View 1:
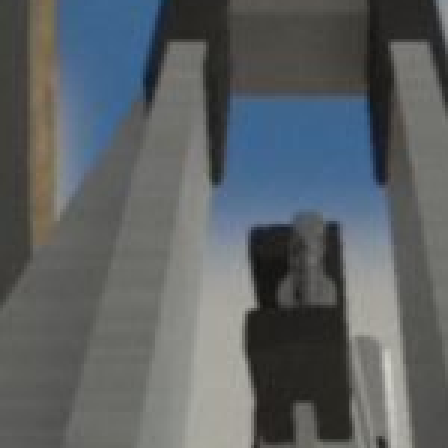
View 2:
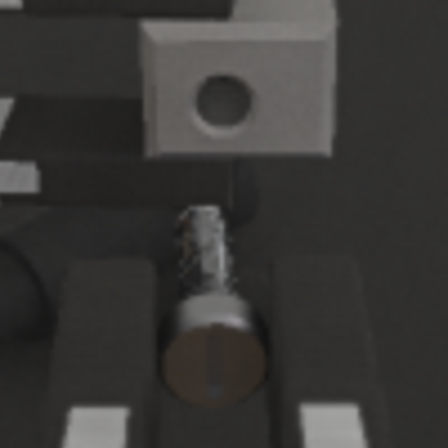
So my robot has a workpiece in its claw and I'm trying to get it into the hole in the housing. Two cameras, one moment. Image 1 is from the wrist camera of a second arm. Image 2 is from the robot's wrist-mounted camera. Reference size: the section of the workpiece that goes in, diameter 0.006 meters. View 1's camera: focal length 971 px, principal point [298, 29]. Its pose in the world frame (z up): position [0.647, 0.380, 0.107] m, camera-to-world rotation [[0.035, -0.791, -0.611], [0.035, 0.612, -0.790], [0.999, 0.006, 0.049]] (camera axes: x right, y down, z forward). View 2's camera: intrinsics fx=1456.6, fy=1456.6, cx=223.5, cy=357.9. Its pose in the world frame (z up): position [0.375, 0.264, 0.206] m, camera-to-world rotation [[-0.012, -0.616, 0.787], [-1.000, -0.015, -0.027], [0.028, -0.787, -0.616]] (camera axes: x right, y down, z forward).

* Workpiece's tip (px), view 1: [307, 221]
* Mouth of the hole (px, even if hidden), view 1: [291, 58]
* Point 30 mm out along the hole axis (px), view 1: [292, 188]
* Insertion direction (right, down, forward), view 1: [0.00, -0.79, -0.61]
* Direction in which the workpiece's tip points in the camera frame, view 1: [0.00, -0.76, -0.65]
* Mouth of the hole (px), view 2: [223, 105]
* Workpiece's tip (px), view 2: [201, 226]
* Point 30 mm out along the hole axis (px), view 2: [226, 221]
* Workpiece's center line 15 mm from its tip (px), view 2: [208, 301]
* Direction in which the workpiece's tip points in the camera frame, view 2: [-0.06, -0.59, 0.81]
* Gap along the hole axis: 36 mm
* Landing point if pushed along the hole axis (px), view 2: [201, 87]
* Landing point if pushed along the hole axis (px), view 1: [309, 70]

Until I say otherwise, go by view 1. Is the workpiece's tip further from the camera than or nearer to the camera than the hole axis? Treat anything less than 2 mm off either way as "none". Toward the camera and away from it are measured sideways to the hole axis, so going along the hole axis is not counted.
Nearer

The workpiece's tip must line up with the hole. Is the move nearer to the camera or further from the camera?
Further

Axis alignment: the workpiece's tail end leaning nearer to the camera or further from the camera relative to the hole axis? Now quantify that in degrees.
3 deg further

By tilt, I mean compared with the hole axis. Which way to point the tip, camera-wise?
Away from the camera.
